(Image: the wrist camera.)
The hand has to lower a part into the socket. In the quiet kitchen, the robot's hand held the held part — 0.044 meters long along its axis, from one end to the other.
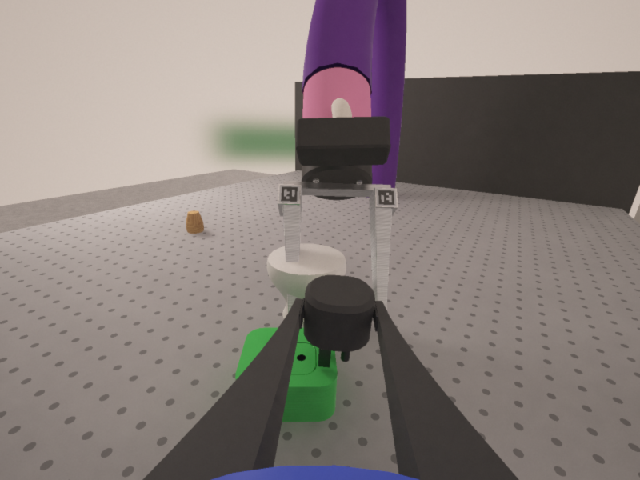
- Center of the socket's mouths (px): [290, 357]
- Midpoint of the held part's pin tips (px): [333, 358]
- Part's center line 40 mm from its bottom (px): [339, 296]
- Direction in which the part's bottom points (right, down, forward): [-0.06, 0.91, 0.41]
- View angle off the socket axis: 49°
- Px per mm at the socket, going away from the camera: 1.3
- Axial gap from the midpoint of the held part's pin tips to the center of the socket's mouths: 1.0 mm
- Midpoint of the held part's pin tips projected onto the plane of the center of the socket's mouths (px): [333, 359]
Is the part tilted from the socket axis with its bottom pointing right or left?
Left
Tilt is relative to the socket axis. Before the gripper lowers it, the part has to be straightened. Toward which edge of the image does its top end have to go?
Left
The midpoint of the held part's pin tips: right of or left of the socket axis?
Right
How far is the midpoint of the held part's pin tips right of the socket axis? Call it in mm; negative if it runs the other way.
23.5
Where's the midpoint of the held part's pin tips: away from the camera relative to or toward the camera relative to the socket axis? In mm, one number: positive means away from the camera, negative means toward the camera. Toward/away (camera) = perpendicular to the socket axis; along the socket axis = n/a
-1.3
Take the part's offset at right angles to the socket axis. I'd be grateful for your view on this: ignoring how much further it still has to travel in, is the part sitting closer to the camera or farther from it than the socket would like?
closer
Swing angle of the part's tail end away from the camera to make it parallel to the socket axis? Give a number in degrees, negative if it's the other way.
4
